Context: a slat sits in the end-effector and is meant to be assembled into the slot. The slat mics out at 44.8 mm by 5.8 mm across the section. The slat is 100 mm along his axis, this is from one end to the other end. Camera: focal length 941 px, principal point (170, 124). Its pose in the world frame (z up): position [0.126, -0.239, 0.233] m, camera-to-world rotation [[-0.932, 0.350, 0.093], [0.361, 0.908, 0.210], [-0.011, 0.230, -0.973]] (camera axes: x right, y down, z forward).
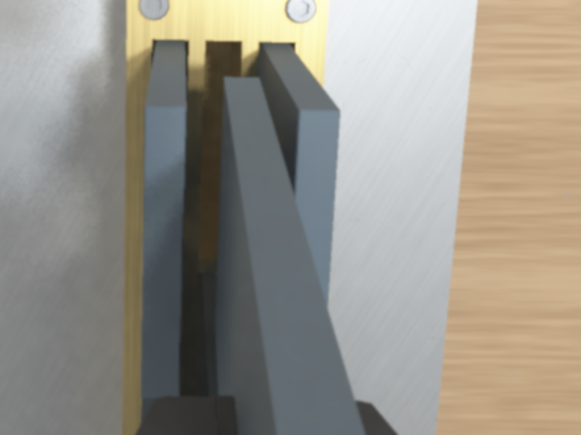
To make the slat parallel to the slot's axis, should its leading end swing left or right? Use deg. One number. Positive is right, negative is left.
-1

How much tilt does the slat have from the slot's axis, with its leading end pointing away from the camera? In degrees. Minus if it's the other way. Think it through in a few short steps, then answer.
If it were straight, the slat would be seen about 18° from end-on
It's seen about 22° from end-on
Its rear end leans 22 - 18 = 4° farther from the camera, so its leading end points closer to the camera
Answer: -4

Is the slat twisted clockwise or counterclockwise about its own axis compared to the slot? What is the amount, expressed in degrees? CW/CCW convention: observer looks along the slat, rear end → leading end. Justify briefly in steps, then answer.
Across its leading end, its midline runs from (219, 204) to (252, 205)
Matched to the slot, that would run from (219, 204) to (252, 205)
So it's rolled about 0°
Answer: 0°

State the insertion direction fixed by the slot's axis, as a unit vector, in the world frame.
[0.00, 0.00, -1.00]

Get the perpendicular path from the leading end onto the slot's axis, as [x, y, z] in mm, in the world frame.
[1.3, -0.5, 0.0]

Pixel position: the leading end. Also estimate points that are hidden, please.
(236, 204)

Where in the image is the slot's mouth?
(220, 152)

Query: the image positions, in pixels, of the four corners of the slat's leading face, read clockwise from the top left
(223, 76), (259, 77), (247, 322), (214, 321)

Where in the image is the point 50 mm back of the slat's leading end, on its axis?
(255, 358)

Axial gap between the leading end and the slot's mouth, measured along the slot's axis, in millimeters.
34.3 mm

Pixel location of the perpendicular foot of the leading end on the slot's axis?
(228, 204)

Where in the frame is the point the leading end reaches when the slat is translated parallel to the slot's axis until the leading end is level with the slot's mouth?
(226, 152)
